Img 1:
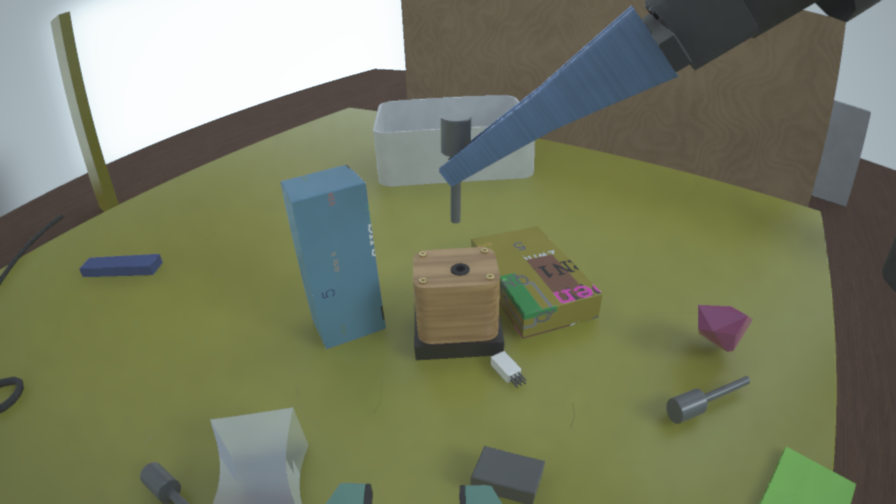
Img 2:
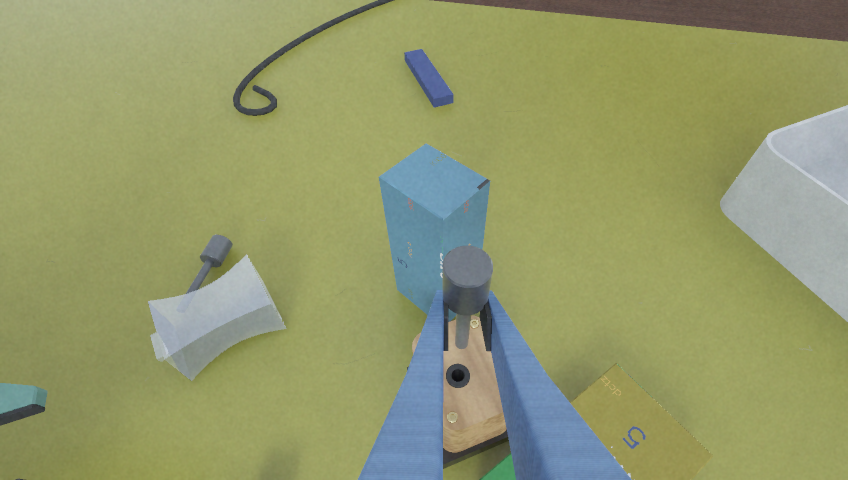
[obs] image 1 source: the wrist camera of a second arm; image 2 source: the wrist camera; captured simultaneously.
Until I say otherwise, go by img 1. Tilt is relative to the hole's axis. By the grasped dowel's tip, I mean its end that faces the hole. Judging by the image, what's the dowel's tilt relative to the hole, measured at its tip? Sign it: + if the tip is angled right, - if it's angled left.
-2°
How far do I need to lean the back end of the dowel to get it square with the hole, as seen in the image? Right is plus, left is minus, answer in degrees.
-2°
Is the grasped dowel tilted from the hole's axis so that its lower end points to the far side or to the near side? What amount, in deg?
Far side, 1°
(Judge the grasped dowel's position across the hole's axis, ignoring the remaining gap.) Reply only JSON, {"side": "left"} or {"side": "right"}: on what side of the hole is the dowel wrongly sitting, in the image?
{"side": "left"}
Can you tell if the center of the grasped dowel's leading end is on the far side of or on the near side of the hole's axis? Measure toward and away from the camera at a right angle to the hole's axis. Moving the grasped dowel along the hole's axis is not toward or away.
Far side
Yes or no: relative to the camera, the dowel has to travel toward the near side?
Yes
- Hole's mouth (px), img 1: (460, 268)
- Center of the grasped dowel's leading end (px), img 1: (455, 221)
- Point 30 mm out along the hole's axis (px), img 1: (458, 217)
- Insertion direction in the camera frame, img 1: [0.04, 0.85, 0.53]
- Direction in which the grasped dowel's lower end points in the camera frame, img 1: [0.01, 0.84, 0.54]
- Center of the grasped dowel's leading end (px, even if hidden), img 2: (461, 343)
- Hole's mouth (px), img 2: (457, 374)
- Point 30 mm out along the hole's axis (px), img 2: (459, 344)
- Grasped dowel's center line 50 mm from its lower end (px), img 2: (467, 273)
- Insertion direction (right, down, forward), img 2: [0.04, 0.62, 0.78]
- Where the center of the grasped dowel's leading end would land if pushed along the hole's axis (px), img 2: (459, 370)
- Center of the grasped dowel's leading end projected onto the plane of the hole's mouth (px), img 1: (457, 266)
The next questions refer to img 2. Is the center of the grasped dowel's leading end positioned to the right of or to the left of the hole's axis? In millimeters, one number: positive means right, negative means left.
1
